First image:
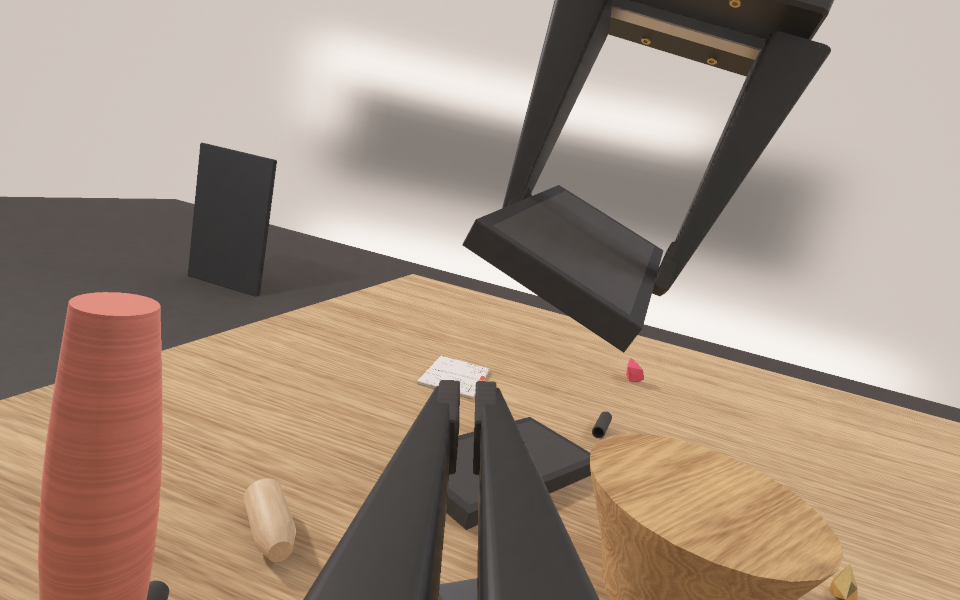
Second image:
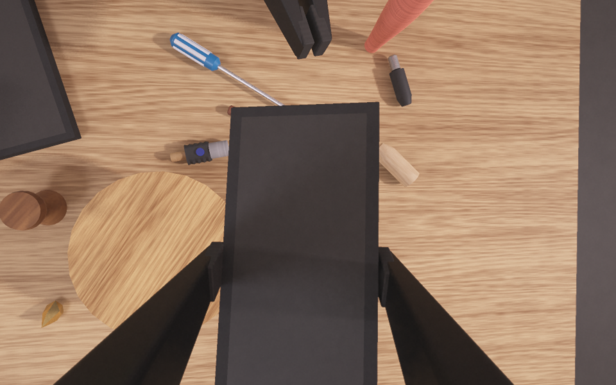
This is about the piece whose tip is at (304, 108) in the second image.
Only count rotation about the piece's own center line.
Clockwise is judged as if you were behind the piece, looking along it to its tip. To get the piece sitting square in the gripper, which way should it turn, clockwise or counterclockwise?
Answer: clockwise
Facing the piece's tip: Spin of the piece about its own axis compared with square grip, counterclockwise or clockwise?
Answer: clockwise
